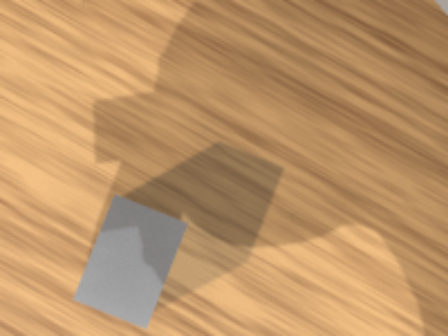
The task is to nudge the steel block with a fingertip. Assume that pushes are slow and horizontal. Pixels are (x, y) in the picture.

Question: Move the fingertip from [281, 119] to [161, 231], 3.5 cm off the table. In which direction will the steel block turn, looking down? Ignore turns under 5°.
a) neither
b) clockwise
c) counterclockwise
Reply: a
